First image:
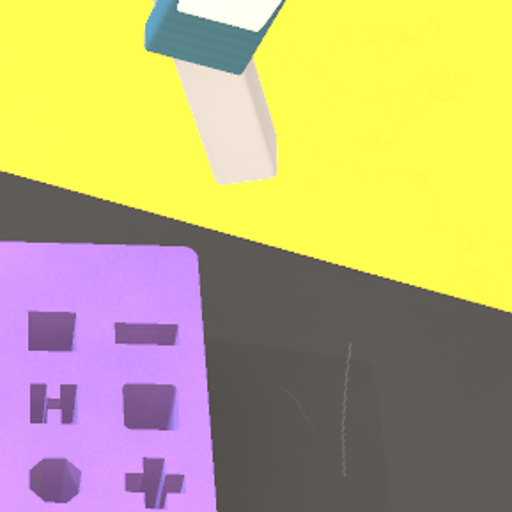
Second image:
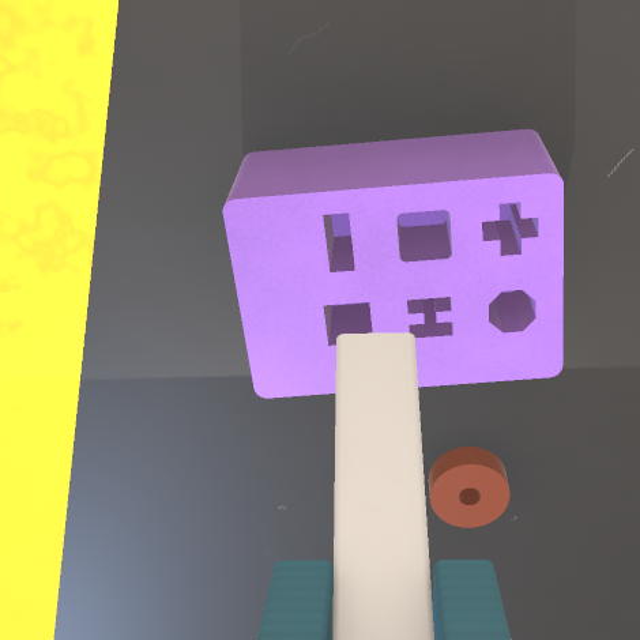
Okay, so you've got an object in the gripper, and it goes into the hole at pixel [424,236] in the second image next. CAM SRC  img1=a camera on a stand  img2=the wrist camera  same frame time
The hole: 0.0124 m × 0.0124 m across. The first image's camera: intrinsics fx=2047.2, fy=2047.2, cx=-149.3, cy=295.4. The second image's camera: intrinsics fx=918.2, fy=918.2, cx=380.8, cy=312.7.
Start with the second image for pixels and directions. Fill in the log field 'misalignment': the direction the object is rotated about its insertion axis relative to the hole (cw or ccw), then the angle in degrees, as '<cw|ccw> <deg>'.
cw 5
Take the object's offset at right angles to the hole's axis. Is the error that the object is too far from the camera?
No
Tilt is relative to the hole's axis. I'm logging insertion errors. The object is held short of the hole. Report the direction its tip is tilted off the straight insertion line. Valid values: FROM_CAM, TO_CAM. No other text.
TO_CAM
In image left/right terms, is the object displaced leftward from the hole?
Yes
